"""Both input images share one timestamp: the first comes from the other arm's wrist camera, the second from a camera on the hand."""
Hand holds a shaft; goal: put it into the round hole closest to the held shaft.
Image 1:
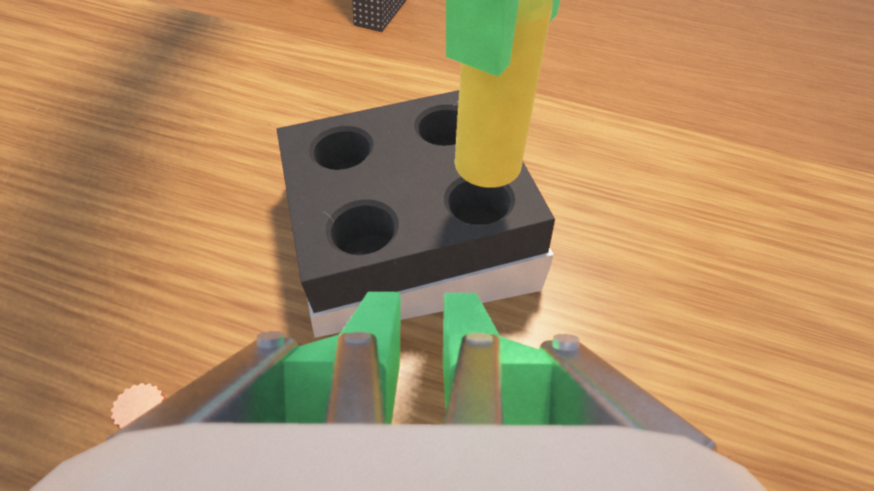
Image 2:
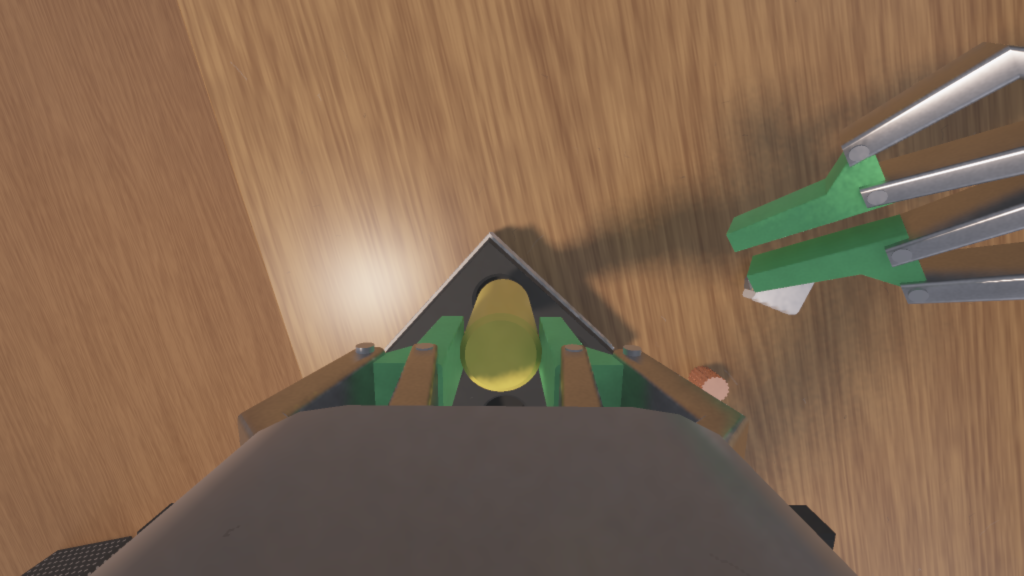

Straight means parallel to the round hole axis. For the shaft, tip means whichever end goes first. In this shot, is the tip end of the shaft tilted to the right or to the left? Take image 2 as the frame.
It's tilted to the right.
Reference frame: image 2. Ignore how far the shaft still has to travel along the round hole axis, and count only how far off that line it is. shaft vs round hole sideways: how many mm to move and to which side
1.7 mm, left
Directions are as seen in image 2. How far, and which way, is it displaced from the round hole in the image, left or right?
1.7 mm right
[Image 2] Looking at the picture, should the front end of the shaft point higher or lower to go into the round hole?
higher
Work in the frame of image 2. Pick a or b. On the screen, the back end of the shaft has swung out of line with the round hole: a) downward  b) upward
b
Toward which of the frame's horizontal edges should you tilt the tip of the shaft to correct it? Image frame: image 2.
Toward the top edge
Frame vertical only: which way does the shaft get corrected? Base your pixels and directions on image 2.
Toward the bottom
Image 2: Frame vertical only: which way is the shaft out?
Toward the top
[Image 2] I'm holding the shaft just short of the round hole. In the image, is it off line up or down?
up
